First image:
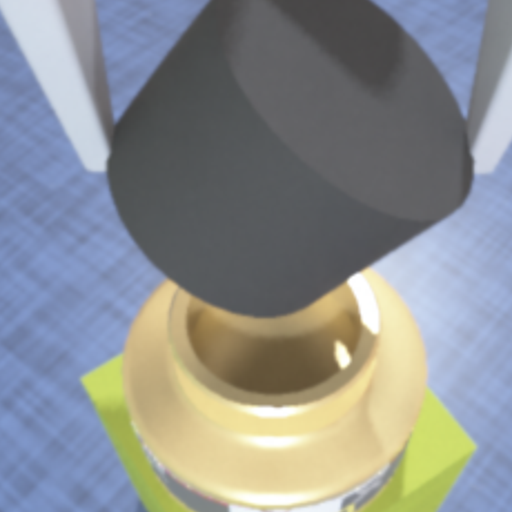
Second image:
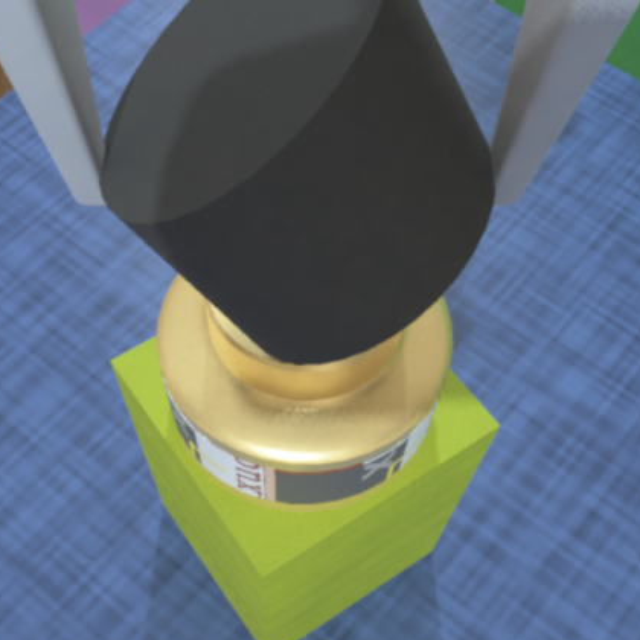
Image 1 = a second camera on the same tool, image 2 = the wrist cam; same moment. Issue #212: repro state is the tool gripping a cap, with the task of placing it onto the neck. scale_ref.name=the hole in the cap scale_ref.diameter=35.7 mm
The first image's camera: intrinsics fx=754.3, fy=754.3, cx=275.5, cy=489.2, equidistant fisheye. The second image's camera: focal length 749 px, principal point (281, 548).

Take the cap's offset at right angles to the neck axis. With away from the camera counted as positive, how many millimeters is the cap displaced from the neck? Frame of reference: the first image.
9 mm
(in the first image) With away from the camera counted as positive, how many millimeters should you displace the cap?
-9 mm
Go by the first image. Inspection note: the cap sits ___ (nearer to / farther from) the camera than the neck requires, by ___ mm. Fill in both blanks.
Farther from, 9 mm
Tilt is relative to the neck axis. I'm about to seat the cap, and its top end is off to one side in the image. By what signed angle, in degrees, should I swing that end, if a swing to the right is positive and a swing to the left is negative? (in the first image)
-34°
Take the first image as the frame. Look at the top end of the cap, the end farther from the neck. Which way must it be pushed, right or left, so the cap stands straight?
Left
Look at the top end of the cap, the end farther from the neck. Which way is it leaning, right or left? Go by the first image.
Right
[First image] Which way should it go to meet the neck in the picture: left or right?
Right
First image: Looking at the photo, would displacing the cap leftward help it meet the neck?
No
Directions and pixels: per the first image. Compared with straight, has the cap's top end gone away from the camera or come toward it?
Toward
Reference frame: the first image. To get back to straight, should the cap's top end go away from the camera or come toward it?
Away
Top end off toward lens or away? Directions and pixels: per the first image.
toward
